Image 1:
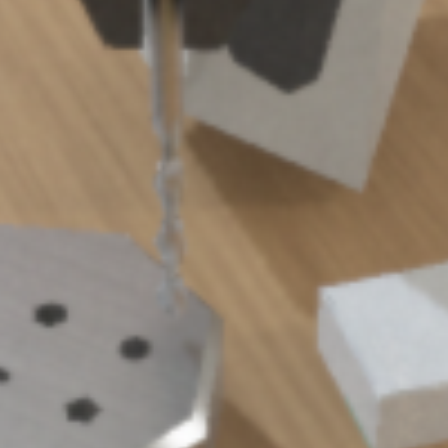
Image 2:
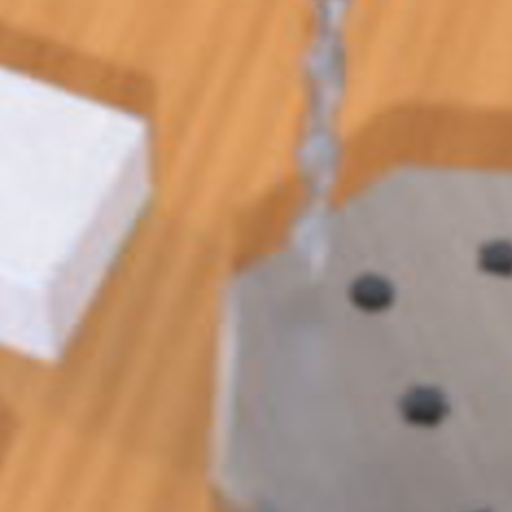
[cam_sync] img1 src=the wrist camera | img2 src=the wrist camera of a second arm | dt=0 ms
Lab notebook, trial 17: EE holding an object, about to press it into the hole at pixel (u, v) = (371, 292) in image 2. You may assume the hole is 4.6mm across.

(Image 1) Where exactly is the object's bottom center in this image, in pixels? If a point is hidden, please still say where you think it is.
(171, 309)
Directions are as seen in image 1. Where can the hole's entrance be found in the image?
(135, 348)
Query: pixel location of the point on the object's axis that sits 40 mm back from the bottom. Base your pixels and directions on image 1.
(166, 72)
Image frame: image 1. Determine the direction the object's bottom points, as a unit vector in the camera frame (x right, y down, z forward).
[0.02, 0.68, 0.73]
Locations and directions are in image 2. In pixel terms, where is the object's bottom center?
(306, 265)
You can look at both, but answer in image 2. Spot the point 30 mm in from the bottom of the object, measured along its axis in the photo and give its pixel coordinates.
(326, 22)
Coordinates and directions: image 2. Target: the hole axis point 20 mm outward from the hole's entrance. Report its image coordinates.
(383, 147)
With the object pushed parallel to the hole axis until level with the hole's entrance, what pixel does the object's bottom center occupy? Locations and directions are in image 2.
(305, 289)
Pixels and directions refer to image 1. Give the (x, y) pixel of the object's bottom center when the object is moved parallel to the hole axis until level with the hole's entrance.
(172, 328)
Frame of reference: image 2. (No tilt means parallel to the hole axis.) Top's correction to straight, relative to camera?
2° toward the camera.
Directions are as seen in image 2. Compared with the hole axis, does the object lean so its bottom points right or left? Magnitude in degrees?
Left, 1°
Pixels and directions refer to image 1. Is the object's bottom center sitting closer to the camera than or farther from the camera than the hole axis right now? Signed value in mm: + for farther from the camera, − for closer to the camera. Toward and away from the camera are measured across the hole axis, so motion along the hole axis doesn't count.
4
